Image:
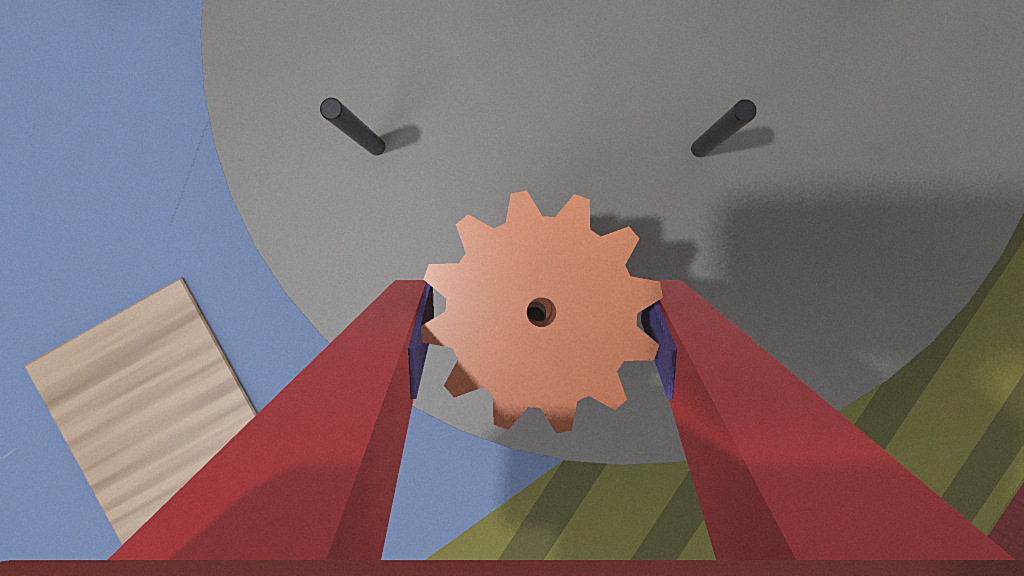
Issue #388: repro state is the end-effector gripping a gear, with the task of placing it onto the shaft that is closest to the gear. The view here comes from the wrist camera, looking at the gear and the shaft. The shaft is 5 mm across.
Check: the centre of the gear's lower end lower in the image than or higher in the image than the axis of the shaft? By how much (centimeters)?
Higher, 0.21 cm
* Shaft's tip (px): (534, 316)
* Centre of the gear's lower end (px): (538, 308)
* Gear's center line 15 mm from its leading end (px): (540, 310)
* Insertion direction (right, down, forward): [0.03, -0.01, 1.00]
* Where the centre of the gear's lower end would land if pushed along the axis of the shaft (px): (538, 307)
